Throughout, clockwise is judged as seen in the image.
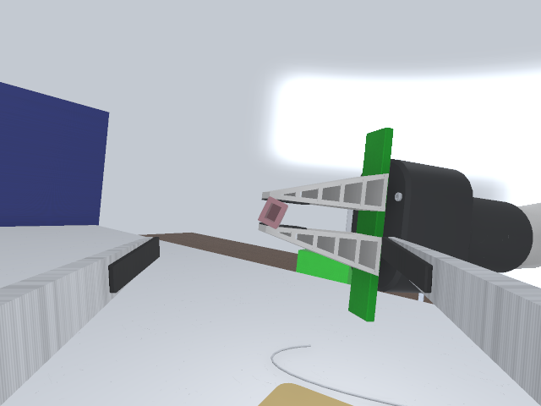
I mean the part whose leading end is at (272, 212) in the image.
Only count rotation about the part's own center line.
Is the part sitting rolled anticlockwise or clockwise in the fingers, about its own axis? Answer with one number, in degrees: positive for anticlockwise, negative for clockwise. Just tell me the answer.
-20
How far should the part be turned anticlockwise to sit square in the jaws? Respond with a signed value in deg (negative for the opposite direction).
+20
